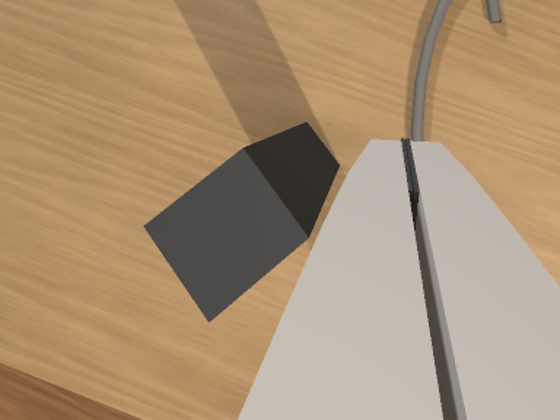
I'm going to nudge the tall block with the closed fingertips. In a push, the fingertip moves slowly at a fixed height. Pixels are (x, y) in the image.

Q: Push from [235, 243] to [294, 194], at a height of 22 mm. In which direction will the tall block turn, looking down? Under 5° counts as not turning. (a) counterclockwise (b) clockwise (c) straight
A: a

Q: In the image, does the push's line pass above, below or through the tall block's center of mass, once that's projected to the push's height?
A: Below it

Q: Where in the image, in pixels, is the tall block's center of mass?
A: [276, 185]

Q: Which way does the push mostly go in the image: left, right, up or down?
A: right
